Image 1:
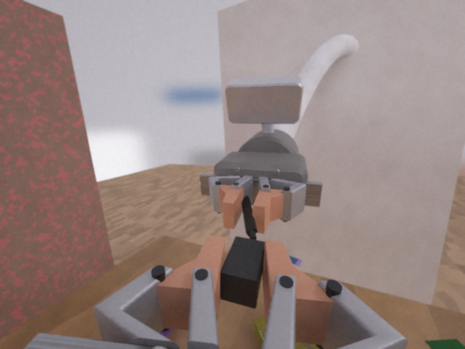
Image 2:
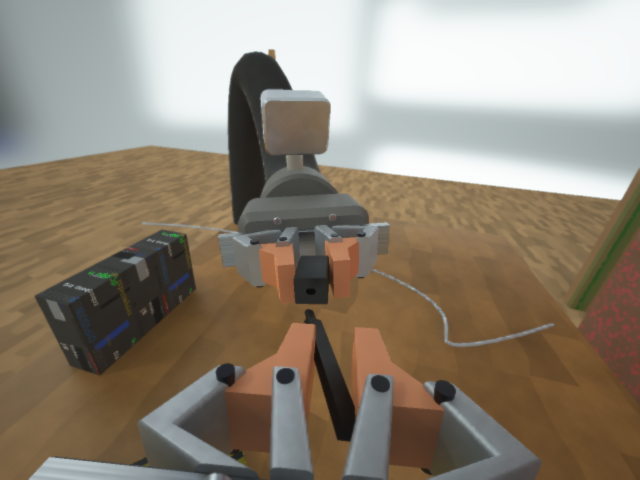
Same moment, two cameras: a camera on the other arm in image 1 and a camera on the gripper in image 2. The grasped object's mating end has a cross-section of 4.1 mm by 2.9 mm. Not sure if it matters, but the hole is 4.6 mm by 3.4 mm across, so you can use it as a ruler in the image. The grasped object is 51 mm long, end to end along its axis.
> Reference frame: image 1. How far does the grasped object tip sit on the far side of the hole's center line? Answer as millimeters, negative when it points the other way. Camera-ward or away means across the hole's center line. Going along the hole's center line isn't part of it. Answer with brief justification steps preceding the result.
Image 1: tip at (253, 239), hole at (249, 250)
Image 2: tip at (309, 312), hole at (310, 291)
Let g be the gap along the axis, d the offset away from image 1's camera, and s the offset to the right in image 1
s ≈ 0.1 mm
In image 1 it looks 6.2 mm out along the axis: 0.65 g - 0.76 d = 6.2
In image 2 it looks 8.4 mm out along the axis: 0.54 g + 0.78 d + 0.31 s = 8.4
Solving: g = 12.2 mm, d = 2.3 mm
=> 2.3

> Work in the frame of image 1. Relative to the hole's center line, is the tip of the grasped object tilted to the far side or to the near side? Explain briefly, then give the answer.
Tip at (253, 239)
50 mm back along its center line: (245, 199)
If it were straight, that would be at (264, 200)
The difference has a component of 3.6 px to the far side
At about 1.13 px/mm, that's 3.6 / 1.13 = 3.2 mm
Its tail end leans asin(3.2 / 50) = 4° that way, so its tip points to the near side
=> near side
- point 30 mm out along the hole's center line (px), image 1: (258, 219)
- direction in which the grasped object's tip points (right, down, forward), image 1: [0.03, 0.32, -0.95]
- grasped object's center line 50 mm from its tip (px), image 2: (349, 431)
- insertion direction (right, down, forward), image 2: [0.06, -0.36, 0.93]
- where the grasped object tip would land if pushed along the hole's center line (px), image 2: (311, 295)
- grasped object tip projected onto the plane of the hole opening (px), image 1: (248, 253)

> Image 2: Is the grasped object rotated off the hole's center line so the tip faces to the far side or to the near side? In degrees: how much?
far side, 3 degrees

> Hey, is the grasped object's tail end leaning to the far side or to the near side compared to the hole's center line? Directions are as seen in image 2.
near side
